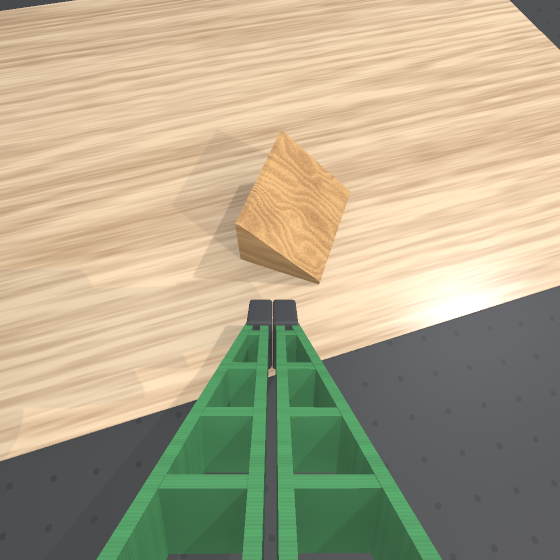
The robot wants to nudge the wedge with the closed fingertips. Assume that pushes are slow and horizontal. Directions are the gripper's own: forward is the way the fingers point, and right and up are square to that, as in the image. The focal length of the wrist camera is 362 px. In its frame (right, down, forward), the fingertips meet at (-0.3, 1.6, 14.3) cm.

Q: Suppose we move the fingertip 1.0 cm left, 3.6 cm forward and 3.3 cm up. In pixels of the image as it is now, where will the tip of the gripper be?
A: (251, 218)

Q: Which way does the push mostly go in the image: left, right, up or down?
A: up

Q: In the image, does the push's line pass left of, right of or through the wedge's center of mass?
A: Left of it

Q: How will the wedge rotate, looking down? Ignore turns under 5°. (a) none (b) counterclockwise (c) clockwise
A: c

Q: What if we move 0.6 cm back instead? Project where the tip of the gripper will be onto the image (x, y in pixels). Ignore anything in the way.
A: (272, 329)

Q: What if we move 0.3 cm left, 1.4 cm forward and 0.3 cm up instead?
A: (265, 299)

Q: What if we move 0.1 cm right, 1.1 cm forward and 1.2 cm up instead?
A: (274, 282)

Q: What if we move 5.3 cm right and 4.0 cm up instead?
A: (422, 222)
